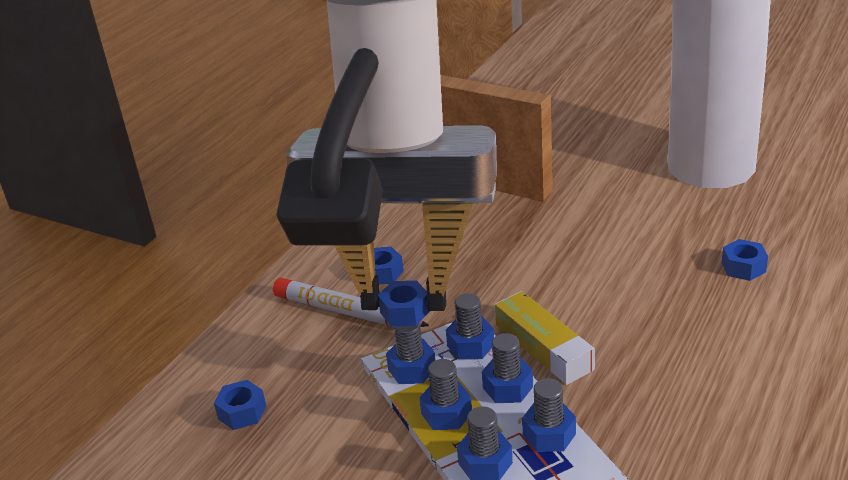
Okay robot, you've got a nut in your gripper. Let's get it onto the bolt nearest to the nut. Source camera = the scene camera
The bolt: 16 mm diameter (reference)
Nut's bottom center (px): [405, 312]
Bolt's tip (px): [406, 324]
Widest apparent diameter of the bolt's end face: 25 px
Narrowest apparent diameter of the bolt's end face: 15 px
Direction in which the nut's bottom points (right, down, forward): [0.09, 0.82, 0.57]
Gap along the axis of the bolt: 8.8 mm
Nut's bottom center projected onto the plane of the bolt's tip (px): [406, 324]
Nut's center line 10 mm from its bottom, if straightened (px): [403, 299]
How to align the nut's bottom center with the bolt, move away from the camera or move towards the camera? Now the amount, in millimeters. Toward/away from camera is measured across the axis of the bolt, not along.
0.0 mm
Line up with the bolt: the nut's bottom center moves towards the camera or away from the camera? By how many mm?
0.0 mm
